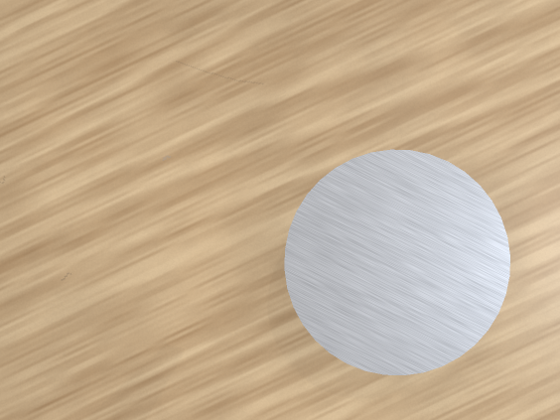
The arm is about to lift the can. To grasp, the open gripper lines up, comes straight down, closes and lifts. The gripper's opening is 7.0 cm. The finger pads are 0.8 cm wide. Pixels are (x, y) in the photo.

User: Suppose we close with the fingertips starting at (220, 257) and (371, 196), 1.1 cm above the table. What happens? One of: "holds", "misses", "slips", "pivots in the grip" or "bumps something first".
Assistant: bumps something first
